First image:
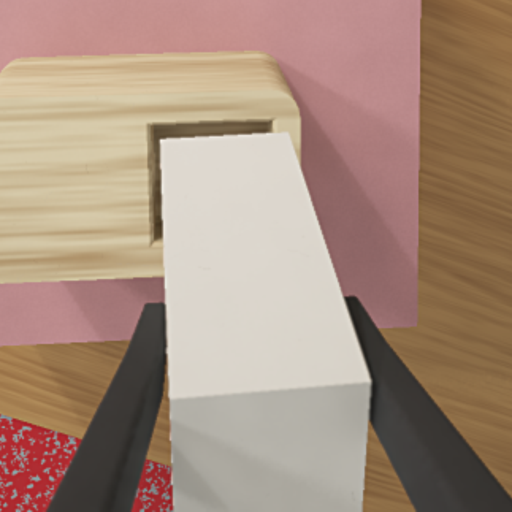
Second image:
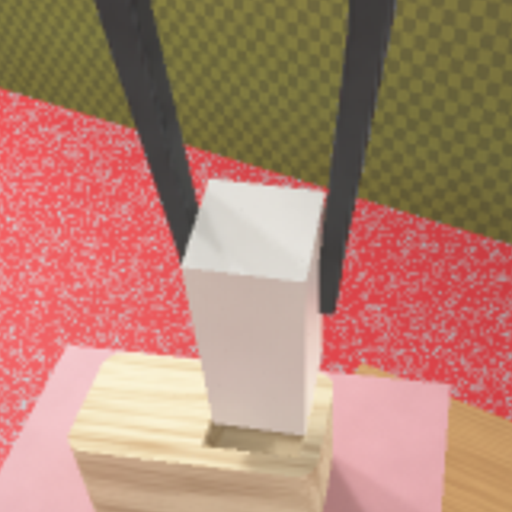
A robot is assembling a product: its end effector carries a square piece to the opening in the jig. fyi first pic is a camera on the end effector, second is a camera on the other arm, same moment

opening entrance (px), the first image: (213, 183)
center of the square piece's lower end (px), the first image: (225, 190)
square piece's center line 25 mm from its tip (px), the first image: (236, 258)
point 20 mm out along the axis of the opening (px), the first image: (216, 217)
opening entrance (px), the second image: (260, 416)
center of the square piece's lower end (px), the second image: (267, 390)
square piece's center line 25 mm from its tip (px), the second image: (264, 345)
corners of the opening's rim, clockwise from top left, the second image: (226, 379), (313, 388), (298, 455), (204, 444)
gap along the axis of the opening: 11 mm
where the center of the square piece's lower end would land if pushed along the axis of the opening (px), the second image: (269, 411)
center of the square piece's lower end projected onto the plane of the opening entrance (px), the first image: (222, 174)

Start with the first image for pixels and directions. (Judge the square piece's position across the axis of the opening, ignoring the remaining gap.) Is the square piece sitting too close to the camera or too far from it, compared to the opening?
Too close

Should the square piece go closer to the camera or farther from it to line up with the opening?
Farther

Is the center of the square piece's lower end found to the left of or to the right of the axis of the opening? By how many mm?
3 mm right

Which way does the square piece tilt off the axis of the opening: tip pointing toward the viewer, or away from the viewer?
toward

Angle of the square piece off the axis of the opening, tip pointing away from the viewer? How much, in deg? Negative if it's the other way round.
-11

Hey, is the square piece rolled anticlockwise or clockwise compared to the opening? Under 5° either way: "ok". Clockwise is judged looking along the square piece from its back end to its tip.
ok

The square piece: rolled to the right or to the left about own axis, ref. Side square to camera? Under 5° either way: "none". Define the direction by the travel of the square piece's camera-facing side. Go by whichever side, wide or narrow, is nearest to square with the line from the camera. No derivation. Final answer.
right

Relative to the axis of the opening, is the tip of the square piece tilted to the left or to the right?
left

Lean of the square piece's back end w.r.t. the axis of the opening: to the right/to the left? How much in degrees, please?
2° right

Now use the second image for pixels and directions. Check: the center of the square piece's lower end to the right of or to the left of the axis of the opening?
right

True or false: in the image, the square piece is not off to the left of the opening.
True
